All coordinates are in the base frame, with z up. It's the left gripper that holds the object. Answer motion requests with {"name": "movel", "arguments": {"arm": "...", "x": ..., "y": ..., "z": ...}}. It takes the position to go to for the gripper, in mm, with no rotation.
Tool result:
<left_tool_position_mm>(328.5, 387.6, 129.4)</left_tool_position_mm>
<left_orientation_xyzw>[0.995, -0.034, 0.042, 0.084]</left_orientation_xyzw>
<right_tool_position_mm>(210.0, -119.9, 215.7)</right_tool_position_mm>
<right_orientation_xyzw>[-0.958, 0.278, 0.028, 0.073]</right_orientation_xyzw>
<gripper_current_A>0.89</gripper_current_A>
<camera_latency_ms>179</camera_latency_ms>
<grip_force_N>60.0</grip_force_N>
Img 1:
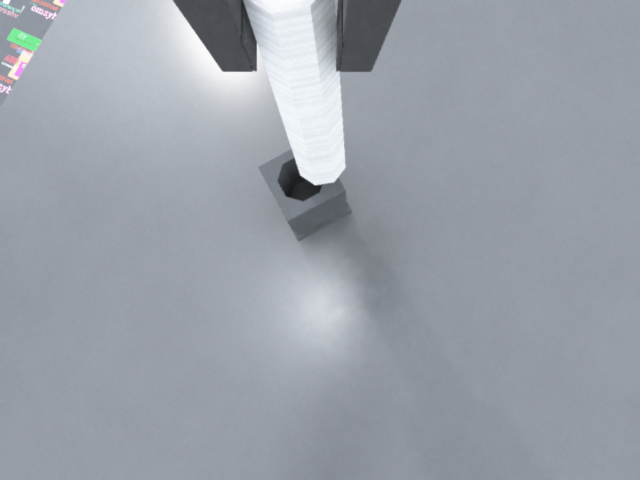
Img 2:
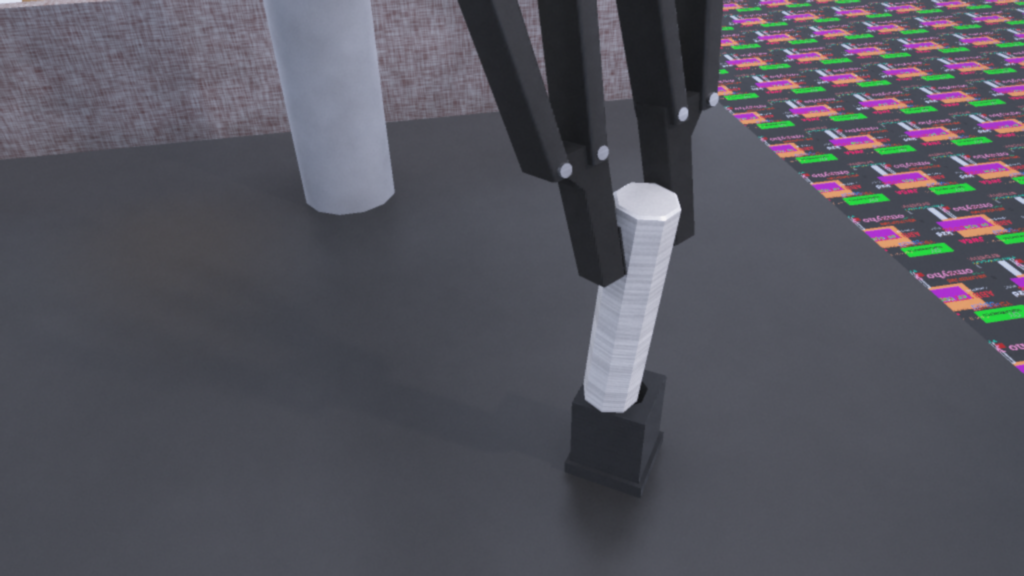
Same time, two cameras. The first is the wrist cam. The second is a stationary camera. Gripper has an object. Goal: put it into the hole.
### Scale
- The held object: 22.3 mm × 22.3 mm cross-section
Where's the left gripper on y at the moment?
387.6
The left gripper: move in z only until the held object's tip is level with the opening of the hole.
{"name": "movel", "arguments": {"arm": "left", "x": 328.5, "y": 387.6, "z": 122.4}}
